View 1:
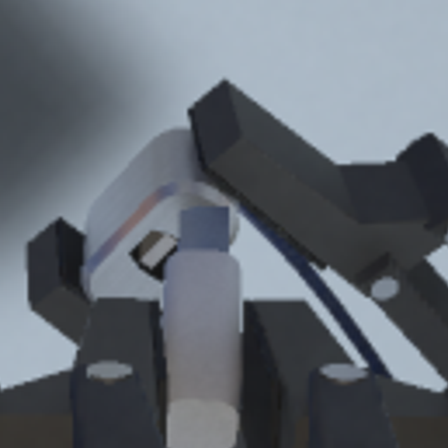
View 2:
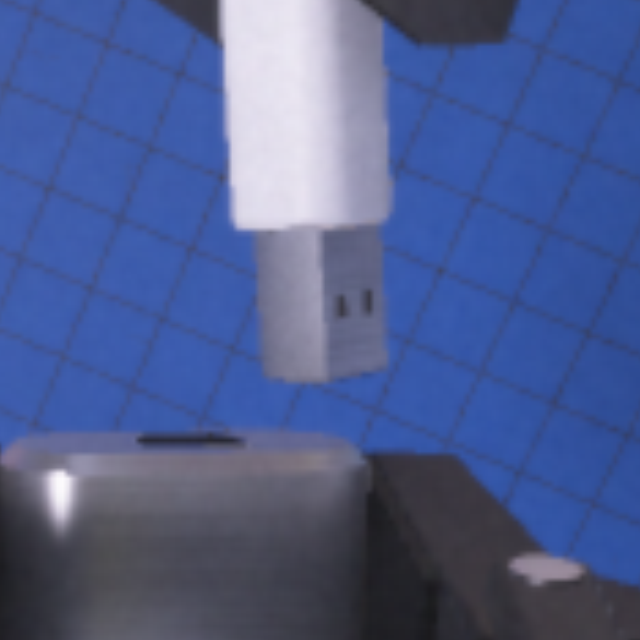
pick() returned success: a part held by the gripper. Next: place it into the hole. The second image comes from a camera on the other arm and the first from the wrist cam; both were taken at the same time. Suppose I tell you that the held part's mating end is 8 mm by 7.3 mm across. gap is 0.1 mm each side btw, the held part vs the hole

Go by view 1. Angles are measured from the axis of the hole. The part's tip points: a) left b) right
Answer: b

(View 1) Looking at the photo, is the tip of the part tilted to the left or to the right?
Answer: To the right.

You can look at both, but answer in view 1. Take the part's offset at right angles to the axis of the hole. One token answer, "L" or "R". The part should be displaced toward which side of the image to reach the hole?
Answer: L

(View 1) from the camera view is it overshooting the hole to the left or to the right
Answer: to the right

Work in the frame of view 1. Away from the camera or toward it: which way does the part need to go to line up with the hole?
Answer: away

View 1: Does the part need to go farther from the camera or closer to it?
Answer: Farther from the camera, by 8 mm.

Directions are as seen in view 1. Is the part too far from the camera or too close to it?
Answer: Too close to the camera, by 8 mm.

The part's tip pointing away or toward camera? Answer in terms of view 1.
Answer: toward

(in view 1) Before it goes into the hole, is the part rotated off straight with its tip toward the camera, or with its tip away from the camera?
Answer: It's rotated with its tip toward the camera.

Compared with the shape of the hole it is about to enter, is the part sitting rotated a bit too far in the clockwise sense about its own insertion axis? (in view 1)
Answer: No

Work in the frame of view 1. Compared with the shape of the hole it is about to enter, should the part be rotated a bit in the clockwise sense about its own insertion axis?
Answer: Yes
